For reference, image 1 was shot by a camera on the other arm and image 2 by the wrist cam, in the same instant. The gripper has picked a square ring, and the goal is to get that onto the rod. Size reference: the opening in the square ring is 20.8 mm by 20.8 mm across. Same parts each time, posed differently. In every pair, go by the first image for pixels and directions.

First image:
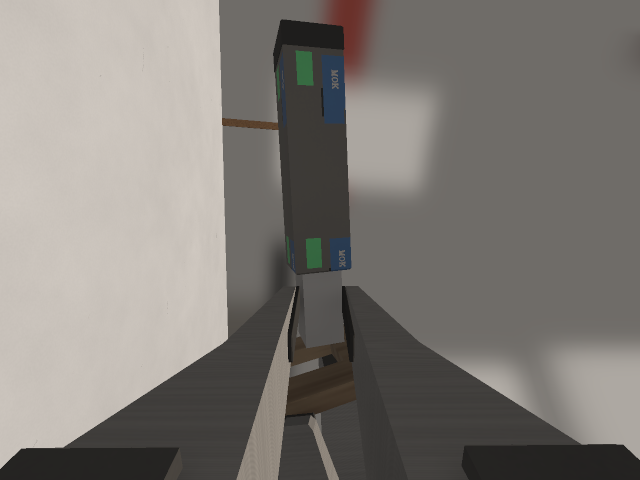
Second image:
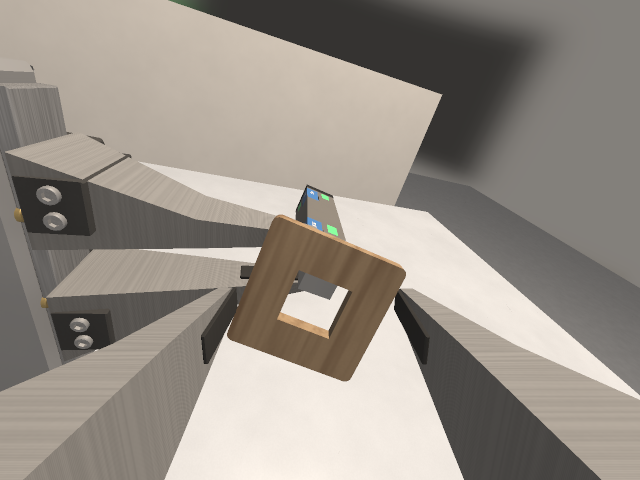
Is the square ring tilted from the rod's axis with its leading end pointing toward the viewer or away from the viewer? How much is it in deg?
4° away
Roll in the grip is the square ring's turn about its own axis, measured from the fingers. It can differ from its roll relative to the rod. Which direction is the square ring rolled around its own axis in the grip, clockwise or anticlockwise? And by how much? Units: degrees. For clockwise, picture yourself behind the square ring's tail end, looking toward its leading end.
23° clockwise
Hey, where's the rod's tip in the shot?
(320, 337)
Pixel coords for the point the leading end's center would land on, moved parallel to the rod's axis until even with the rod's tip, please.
(309, 340)

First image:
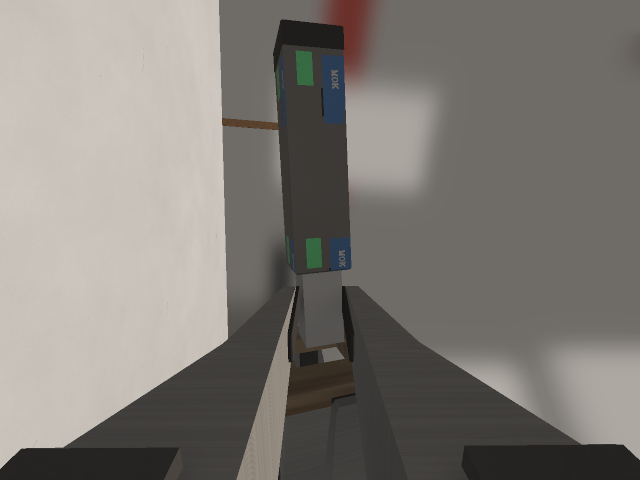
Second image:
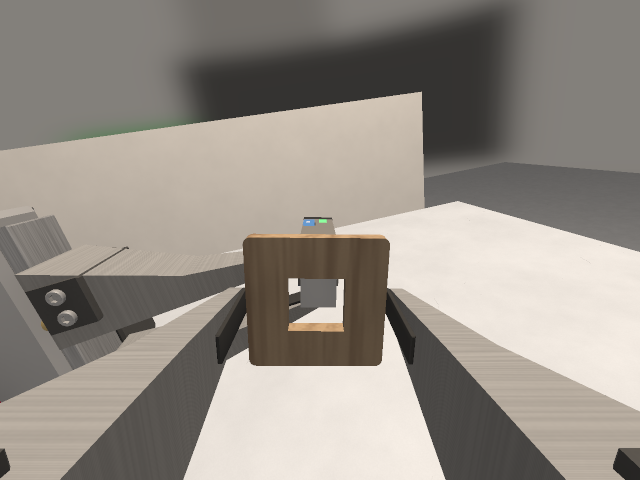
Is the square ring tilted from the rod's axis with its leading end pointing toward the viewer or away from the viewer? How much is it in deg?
0°
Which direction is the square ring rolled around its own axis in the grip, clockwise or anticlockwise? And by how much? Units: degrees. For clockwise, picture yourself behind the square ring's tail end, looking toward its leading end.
0°
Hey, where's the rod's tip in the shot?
(320, 337)
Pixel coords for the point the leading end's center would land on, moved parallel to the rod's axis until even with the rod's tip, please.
(317, 338)

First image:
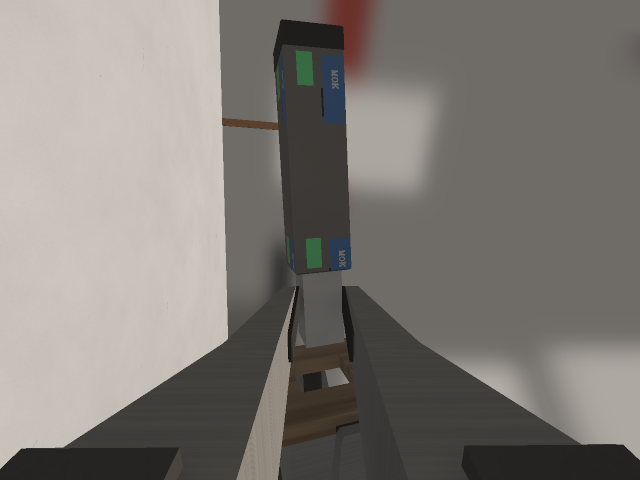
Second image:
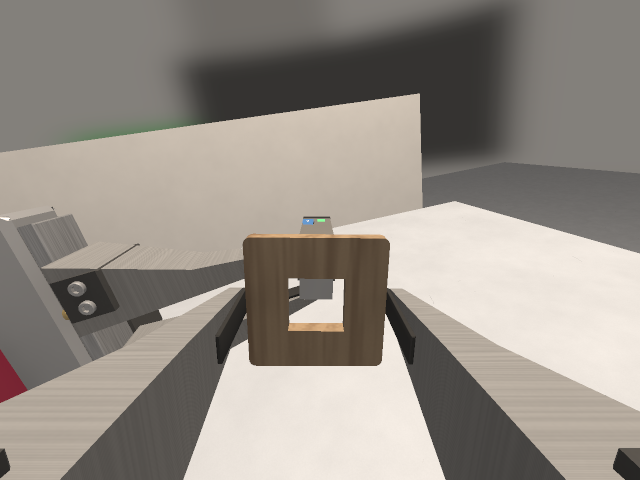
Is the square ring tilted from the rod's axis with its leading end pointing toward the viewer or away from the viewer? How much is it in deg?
0°
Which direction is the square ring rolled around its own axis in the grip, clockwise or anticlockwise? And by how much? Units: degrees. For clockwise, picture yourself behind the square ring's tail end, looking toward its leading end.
0°
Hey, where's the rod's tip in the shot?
(320, 337)
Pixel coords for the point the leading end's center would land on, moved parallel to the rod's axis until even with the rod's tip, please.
(320, 337)

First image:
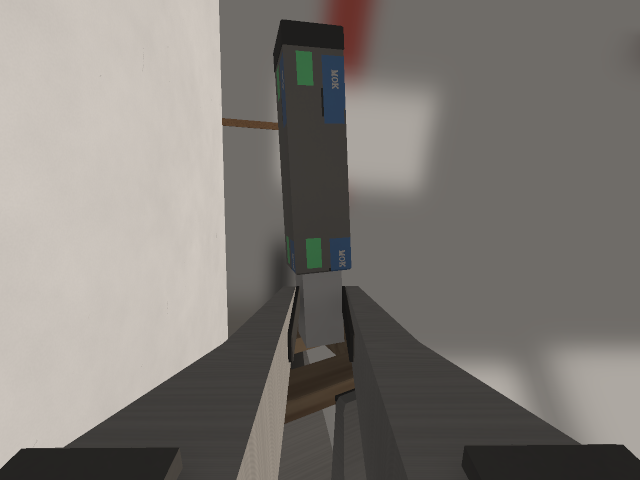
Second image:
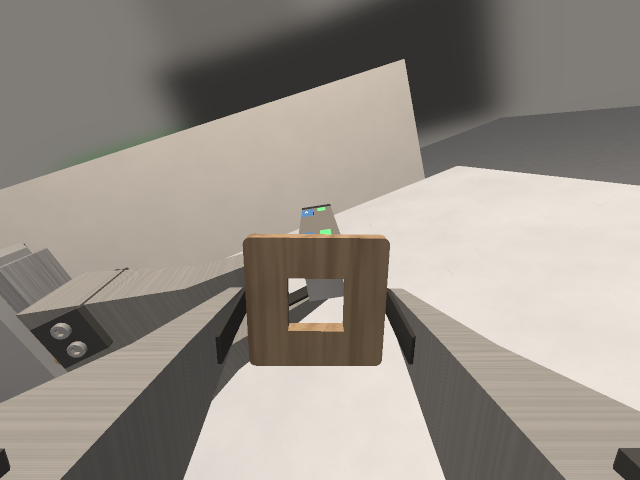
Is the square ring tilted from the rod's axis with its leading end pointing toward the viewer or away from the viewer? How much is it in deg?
0°
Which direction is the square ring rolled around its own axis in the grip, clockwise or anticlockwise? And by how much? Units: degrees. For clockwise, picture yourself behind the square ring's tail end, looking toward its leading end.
0°
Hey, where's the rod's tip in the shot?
(320, 337)
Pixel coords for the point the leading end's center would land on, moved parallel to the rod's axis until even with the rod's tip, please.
(309, 344)

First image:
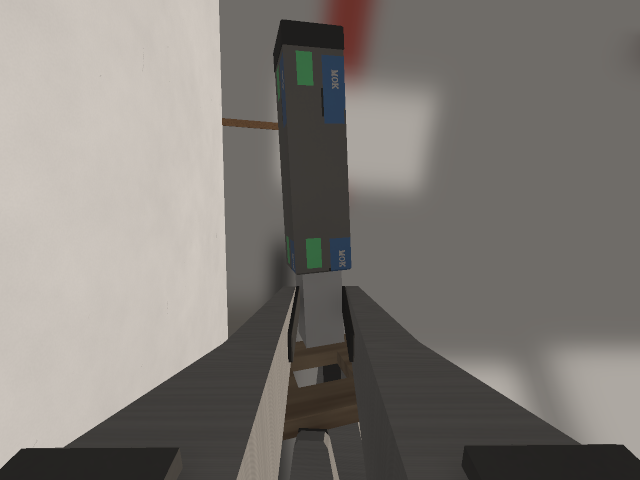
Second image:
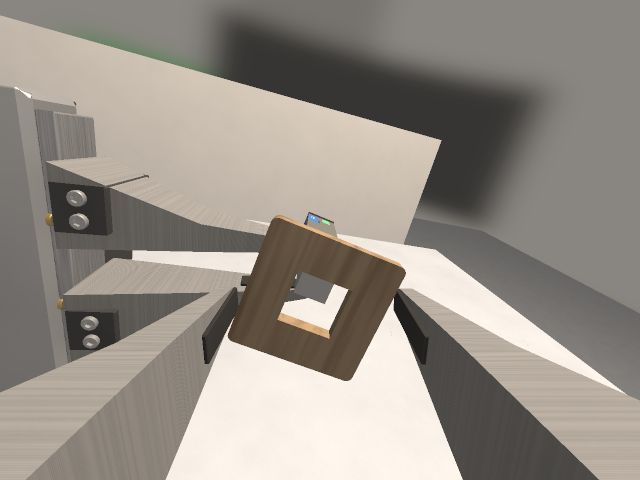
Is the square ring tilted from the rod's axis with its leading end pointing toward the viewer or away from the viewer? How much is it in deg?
0°
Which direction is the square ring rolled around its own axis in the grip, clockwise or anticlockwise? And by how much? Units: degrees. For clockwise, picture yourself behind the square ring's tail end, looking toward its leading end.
22° clockwise
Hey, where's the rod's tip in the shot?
(320, 337)
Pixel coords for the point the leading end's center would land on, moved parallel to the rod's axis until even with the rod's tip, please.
(318, 337)
